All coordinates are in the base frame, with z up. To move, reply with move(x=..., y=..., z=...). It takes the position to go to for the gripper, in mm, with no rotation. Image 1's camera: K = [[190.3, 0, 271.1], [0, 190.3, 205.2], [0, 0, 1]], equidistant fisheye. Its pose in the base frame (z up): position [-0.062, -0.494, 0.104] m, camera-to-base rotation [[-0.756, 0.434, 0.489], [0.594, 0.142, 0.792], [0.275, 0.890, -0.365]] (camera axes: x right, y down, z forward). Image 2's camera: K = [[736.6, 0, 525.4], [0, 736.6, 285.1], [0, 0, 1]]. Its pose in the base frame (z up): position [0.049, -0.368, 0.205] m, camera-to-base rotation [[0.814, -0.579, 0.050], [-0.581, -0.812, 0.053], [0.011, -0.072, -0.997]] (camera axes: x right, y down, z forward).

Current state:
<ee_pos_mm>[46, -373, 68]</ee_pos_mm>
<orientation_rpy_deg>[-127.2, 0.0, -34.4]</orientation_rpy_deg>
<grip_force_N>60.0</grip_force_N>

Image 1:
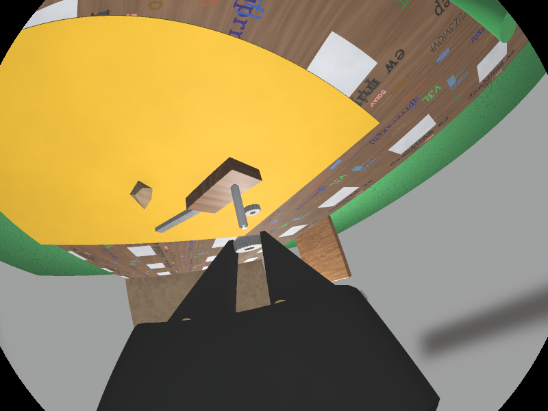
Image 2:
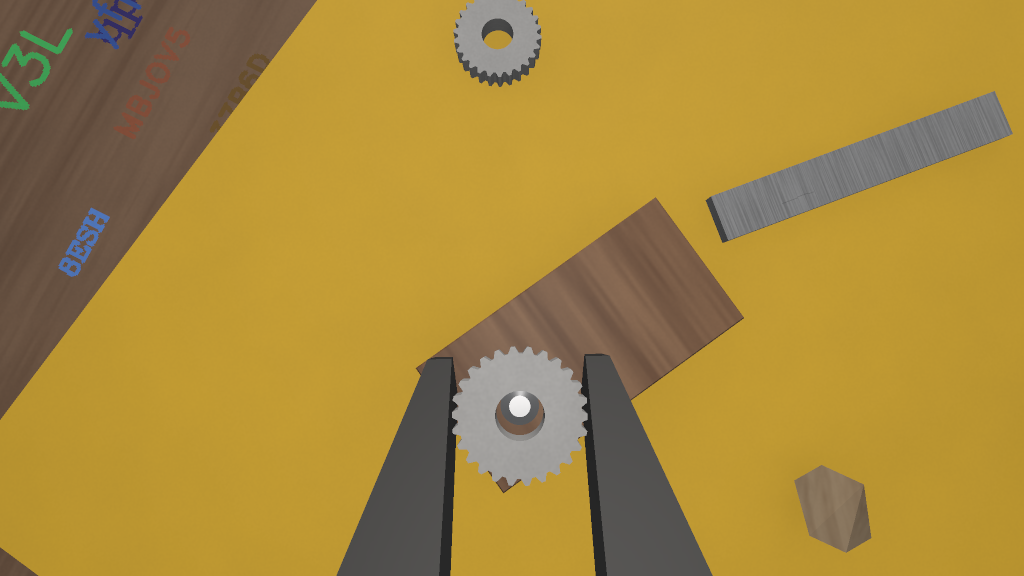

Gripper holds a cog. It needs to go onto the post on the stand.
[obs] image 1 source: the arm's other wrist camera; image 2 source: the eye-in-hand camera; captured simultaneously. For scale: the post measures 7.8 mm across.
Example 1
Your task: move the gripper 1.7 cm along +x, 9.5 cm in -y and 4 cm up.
move(x=63, y=-468, z=108)
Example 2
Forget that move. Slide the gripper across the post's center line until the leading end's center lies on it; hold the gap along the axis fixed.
move(x=46, y=-373, z=68)
